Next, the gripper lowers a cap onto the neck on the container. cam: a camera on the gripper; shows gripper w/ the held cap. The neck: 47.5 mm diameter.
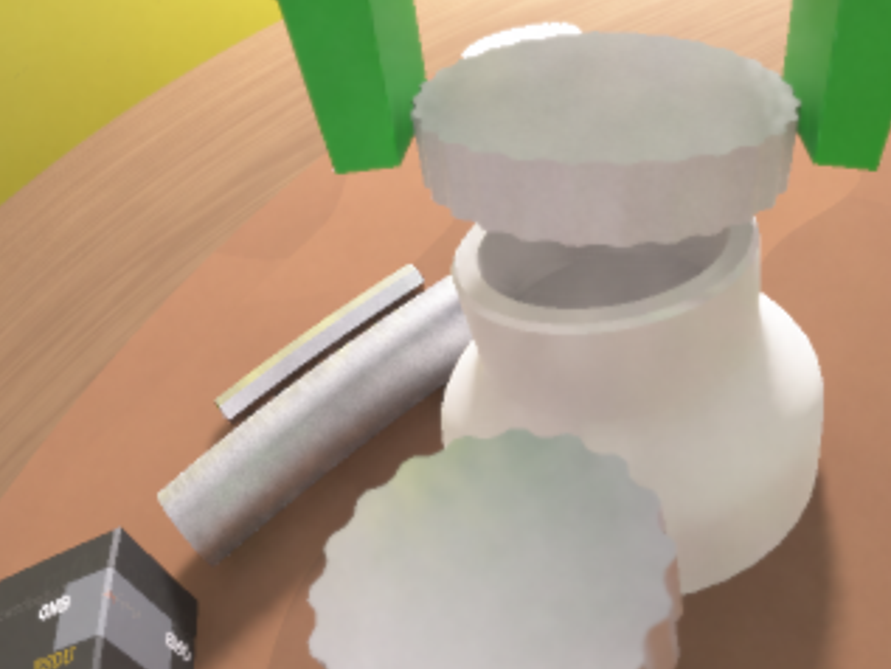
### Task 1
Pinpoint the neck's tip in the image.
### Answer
[601, 232]

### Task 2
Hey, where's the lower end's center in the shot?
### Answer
[606, 152]

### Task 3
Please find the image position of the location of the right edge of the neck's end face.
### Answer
[749, 213]

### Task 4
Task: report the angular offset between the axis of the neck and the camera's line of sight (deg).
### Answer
59°

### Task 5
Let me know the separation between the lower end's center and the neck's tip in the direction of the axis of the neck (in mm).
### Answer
11 mm

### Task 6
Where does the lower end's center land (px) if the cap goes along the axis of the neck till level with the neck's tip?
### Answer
[616, 215]

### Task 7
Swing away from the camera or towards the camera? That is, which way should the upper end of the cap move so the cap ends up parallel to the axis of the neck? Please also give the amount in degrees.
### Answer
Away, 1°

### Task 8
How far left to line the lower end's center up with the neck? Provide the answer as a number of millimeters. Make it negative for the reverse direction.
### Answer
3

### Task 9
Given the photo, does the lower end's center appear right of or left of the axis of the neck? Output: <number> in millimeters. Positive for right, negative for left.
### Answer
3

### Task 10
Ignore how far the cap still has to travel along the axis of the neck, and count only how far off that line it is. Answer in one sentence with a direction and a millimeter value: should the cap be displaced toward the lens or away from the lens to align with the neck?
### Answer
It should be displaced 5 mm toward the lens.

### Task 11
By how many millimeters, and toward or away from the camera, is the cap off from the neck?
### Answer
5 mm away from the camera.

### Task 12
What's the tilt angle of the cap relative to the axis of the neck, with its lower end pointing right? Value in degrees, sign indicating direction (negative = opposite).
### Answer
-8
